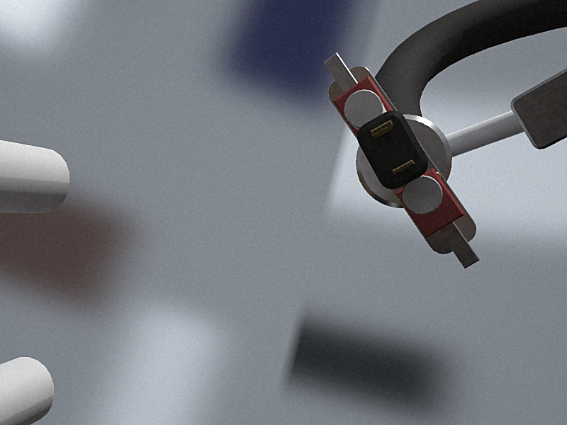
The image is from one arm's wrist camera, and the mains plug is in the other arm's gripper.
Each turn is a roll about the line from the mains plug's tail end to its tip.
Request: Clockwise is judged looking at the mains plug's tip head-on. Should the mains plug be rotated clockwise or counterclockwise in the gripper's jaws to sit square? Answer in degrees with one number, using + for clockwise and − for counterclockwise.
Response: -5
